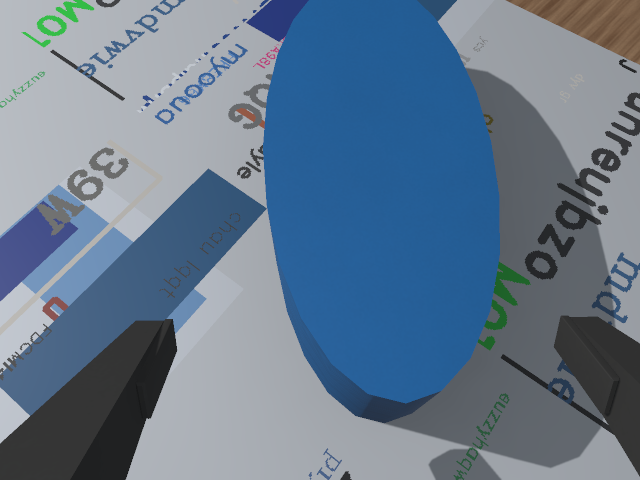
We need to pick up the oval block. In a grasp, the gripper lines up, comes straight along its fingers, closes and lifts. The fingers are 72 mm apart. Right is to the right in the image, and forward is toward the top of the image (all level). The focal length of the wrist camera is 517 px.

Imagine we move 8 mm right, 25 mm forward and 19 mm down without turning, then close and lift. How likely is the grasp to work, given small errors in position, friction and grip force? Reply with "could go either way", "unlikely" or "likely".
could go either way
